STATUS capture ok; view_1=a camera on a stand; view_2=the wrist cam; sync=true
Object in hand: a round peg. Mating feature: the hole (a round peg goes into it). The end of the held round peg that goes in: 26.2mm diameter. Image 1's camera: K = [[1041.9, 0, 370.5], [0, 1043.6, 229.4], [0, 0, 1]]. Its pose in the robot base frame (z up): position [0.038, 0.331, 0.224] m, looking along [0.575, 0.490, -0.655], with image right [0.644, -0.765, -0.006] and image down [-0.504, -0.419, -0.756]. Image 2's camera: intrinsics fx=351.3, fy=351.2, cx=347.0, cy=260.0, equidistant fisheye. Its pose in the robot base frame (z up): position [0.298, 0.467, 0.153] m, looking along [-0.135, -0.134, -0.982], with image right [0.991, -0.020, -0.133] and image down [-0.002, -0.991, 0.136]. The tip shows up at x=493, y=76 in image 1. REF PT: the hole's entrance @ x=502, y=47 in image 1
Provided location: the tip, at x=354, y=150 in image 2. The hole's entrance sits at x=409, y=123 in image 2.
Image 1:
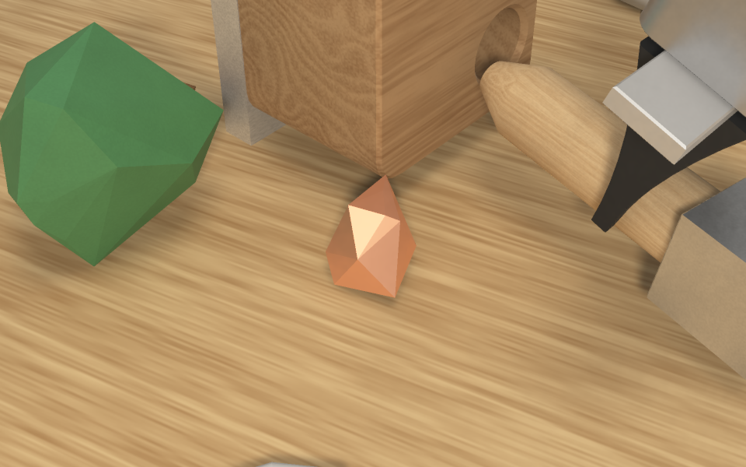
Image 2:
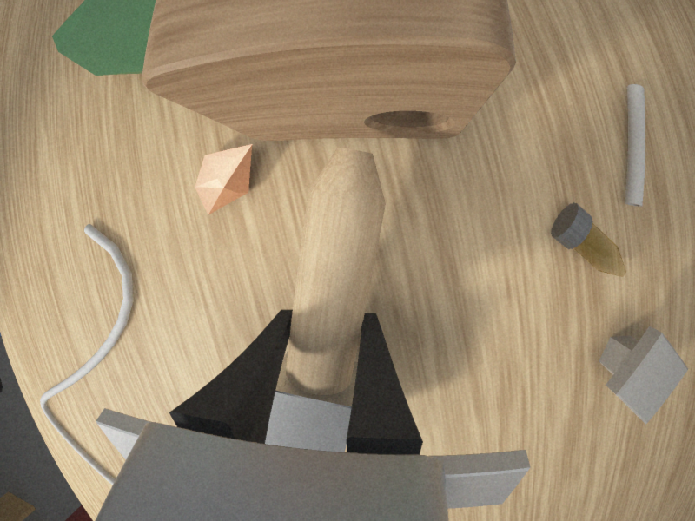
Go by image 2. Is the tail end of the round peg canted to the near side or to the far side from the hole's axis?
far side
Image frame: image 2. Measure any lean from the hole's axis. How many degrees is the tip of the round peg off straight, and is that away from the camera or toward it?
7°, toward the camera
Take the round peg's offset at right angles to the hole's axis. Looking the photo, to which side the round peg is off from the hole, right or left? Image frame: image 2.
Left
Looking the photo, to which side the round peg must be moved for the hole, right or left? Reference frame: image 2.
Right
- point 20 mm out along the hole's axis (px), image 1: x=550, y=67
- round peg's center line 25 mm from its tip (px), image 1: x=547, y=117
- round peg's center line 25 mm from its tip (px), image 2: x=342, y=223
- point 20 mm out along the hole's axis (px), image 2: x=409, y=182
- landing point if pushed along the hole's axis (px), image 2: x=355, y=122
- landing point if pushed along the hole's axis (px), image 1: x=469, y=66
